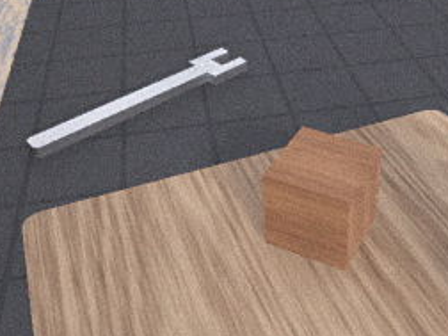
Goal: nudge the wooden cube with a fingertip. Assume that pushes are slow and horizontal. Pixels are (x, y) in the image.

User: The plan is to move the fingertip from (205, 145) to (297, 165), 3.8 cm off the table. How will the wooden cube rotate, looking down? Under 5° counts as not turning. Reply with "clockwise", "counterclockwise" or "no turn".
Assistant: no turn
